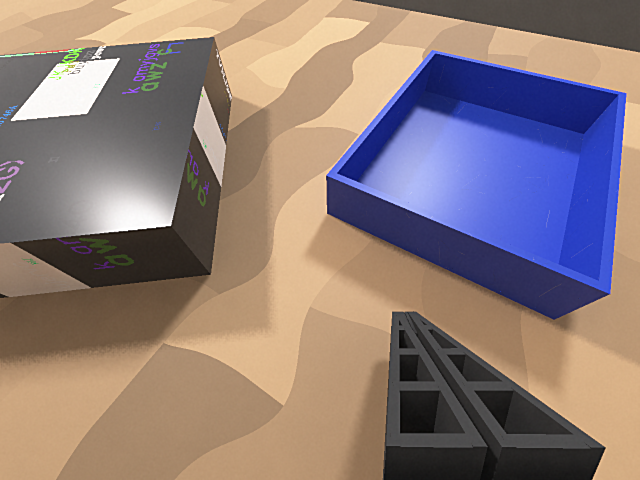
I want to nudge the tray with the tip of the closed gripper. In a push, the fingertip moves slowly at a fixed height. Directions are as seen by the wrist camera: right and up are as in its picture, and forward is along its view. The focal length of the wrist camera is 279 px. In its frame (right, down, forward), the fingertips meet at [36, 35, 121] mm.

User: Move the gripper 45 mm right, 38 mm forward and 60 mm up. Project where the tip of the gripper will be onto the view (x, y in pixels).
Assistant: [462, 195]

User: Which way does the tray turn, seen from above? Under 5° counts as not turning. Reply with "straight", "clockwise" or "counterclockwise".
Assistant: straight

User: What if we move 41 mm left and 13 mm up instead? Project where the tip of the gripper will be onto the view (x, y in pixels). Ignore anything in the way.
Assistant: [308, 290]

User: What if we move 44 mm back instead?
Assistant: [451, 368]

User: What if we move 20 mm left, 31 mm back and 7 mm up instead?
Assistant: [370, 326]

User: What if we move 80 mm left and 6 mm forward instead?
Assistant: [222, 318]
